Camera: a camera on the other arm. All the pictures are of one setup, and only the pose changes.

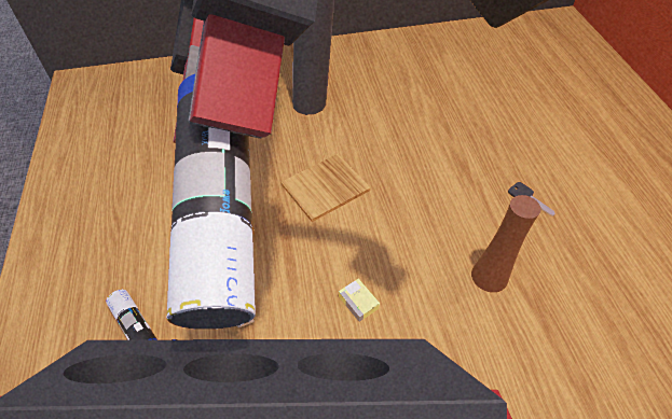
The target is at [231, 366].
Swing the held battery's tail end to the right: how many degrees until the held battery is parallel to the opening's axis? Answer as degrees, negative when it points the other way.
+1

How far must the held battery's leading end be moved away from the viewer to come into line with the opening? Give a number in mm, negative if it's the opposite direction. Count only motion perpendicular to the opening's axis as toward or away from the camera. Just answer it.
0

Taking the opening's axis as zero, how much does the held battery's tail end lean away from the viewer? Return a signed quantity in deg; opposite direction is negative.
+27

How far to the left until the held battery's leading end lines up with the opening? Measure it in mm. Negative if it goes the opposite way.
-5

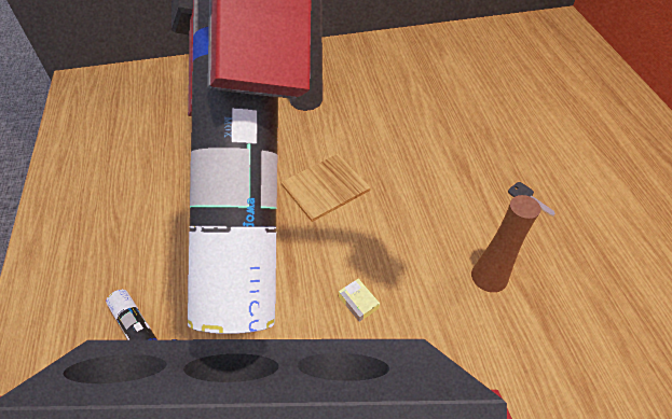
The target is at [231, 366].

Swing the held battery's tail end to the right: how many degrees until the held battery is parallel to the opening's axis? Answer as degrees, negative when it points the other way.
0

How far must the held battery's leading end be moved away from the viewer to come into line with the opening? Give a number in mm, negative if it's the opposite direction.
0

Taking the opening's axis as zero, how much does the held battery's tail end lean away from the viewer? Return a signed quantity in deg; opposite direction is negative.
0

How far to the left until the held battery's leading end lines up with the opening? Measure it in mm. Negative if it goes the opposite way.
0

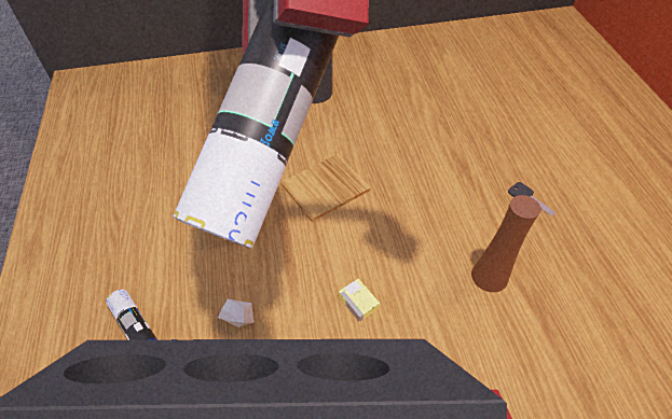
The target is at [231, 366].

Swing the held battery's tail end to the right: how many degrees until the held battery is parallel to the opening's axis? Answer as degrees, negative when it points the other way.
-21

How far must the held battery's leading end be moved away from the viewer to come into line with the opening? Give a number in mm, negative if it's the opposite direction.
-3

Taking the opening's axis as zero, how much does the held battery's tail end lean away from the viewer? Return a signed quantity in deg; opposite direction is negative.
+3

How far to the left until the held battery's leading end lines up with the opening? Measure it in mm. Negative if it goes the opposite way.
-5

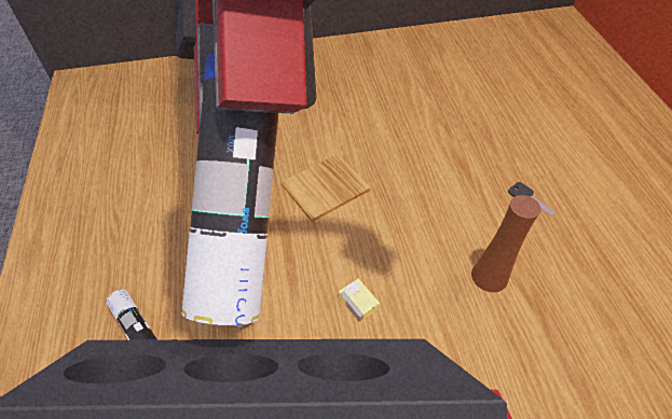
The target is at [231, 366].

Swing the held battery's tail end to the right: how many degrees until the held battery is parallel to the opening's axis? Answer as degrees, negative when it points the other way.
-4

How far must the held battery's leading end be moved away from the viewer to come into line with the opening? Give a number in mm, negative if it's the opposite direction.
-16

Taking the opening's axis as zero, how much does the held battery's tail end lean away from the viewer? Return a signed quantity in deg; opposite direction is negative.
-2

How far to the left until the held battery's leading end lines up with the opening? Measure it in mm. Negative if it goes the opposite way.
-3

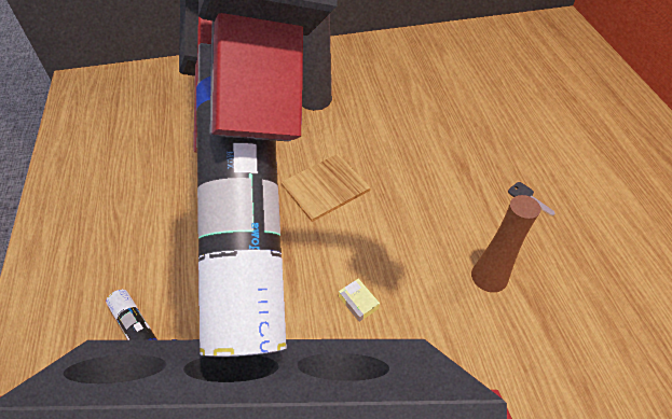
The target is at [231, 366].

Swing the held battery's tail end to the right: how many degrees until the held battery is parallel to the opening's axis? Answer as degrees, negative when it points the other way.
+3

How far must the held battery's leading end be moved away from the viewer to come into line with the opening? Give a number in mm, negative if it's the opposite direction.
-1

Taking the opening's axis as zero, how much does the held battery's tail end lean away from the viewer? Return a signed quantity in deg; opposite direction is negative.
+11

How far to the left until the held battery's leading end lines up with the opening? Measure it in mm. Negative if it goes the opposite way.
+3

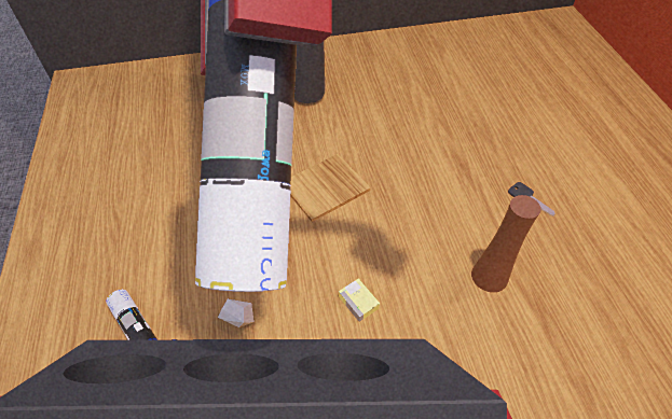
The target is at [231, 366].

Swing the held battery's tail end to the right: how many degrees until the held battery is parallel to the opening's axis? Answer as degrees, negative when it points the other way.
-2

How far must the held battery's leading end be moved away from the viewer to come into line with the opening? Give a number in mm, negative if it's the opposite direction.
+6

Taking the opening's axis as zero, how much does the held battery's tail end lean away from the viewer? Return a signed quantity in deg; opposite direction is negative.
0

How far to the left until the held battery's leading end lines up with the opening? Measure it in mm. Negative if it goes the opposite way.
+2

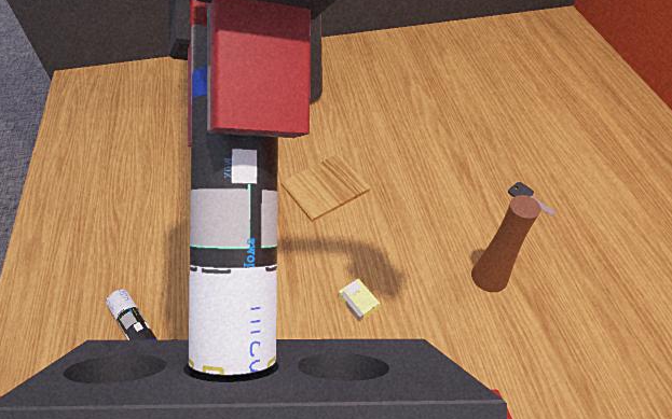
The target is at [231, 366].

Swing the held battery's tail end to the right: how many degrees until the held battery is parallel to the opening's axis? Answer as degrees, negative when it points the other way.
0

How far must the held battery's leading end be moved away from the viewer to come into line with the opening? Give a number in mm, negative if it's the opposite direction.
0

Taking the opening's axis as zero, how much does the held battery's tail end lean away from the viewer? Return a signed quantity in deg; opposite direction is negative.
0

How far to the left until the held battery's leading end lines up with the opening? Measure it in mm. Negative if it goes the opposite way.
0

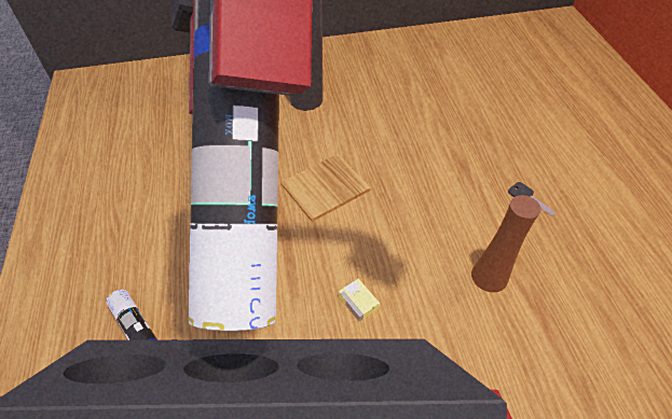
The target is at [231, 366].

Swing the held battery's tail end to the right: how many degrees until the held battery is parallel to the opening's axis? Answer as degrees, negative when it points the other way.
0

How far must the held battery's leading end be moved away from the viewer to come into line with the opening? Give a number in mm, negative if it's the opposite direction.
0

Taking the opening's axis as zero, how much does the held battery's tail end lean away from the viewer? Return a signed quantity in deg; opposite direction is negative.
0

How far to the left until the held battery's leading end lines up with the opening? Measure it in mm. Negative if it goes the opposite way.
0
